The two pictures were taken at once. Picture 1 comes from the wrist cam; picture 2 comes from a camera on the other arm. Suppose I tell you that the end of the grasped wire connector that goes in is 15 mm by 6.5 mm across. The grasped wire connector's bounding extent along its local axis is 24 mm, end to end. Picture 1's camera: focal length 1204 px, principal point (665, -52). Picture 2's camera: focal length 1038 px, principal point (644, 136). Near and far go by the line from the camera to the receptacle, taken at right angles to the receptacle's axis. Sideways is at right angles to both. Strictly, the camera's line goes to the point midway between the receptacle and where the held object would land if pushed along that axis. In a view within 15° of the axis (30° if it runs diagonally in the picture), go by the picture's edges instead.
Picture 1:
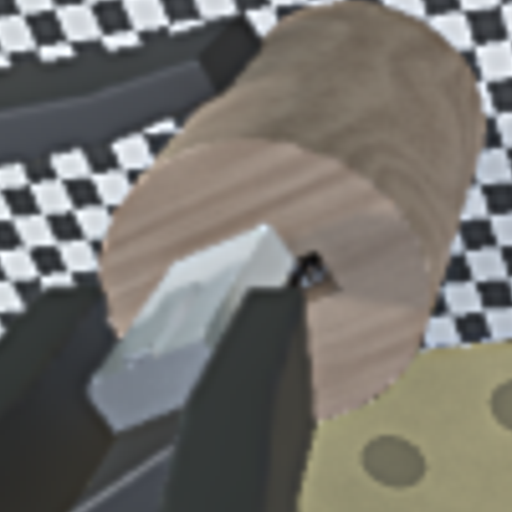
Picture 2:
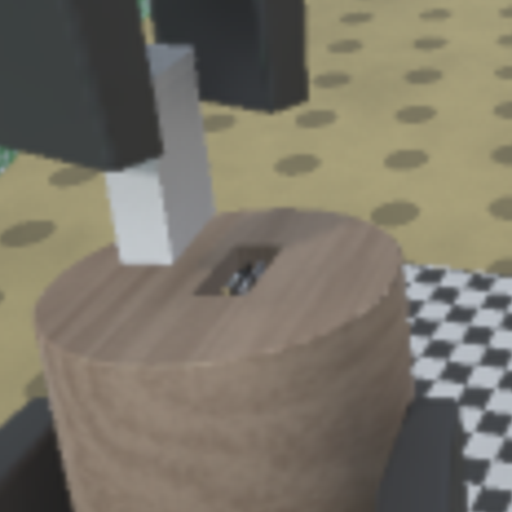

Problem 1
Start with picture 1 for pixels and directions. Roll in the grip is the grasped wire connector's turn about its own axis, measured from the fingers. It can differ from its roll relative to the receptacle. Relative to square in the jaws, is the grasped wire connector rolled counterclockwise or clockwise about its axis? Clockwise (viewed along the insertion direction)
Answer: counterclockwise
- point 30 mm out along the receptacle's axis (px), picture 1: (202, 438)
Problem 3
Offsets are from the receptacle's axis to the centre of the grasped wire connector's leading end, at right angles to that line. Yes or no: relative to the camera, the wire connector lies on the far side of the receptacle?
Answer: No
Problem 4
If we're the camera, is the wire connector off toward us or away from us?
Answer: toward us
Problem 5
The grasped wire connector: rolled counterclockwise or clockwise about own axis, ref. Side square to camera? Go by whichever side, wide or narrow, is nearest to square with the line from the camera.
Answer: clockwise
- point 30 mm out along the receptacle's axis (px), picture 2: (209, 54)
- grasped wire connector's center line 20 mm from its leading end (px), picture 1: (174, 360)
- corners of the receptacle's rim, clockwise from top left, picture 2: (235, 244), (285, 244), (245, 296), (189, 296)
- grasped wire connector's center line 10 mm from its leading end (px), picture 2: (160, 169)
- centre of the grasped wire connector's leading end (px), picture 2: (171, 238)
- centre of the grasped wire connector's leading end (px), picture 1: (235, 261)
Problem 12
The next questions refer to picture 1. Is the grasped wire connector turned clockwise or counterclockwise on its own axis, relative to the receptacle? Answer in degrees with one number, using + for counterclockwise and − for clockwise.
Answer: 1
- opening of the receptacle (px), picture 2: (240, 269)
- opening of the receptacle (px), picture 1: (280, 290)
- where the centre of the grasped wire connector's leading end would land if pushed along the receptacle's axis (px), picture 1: (247, 242)
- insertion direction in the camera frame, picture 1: [0.00, -0.30, 0.95]
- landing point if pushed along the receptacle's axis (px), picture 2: (176, 270)
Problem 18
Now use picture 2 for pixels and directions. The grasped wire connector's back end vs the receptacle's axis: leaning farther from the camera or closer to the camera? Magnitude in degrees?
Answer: closer, 3°
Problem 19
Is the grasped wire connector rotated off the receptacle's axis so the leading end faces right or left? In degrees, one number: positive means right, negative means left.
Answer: 0
